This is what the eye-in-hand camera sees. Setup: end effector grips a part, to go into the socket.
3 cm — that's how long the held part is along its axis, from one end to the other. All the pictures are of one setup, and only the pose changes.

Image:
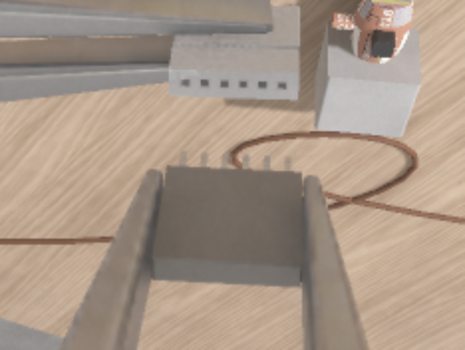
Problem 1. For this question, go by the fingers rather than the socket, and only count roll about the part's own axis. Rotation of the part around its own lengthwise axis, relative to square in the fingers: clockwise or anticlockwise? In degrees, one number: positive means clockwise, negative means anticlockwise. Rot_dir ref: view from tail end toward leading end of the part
1
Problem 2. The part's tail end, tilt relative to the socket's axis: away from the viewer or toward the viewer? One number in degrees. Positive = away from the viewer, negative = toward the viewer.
-4
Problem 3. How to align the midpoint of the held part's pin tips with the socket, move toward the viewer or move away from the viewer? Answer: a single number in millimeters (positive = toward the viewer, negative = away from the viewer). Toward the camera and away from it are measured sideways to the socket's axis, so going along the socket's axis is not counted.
1.0
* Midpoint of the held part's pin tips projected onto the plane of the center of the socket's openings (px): [240, 90]

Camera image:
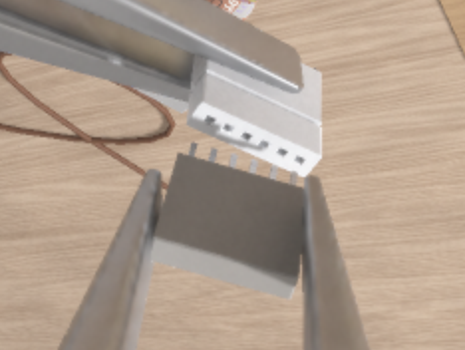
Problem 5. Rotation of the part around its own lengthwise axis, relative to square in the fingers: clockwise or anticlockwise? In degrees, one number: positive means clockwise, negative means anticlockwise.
14
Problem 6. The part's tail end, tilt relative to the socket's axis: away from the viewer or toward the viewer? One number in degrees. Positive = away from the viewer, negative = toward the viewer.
-11
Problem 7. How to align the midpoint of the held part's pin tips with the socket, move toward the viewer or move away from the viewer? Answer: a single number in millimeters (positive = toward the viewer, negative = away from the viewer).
1.4
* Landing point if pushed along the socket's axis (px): [244, 146]

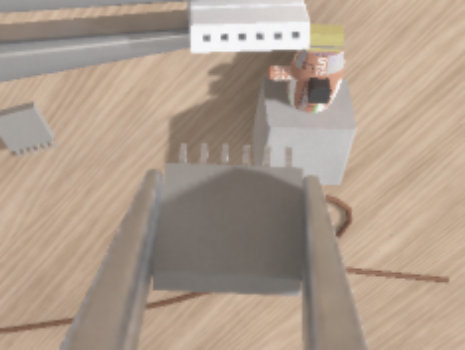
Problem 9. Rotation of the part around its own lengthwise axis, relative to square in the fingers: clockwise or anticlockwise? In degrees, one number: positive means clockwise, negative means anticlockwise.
0
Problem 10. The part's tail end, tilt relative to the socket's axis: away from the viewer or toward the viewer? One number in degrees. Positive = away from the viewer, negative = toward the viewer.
10
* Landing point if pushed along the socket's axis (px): [221, 41]
